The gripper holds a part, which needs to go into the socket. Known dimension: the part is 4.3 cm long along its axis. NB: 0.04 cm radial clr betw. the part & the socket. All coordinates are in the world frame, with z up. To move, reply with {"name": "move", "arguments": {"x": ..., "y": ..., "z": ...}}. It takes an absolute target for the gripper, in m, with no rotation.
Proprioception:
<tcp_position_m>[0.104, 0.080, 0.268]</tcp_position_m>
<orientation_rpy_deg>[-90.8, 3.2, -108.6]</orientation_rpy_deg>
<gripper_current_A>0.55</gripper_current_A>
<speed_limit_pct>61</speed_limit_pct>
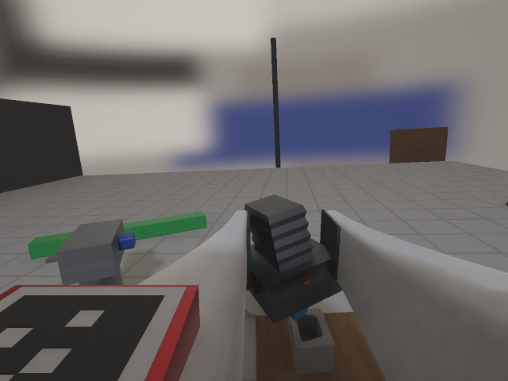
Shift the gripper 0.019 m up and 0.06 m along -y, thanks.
{"name": "move", "arguments": {"x": 0.104, "y": 0.020, "z": 0.287}}
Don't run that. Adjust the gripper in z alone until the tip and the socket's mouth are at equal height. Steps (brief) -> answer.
Now at [0.104, 0.080, 0.268]
Move by [0.000, 0.000, -0.009]
x: 0.104 + 0.000 = 0.104
y: 0.080 + 0.000 = 0.080
z: 0.268 - 0.009 = 0.259
Answer: {"name": "move", "arguments": {"x": 0.104, "y": 0.080, "z": 0.259}}
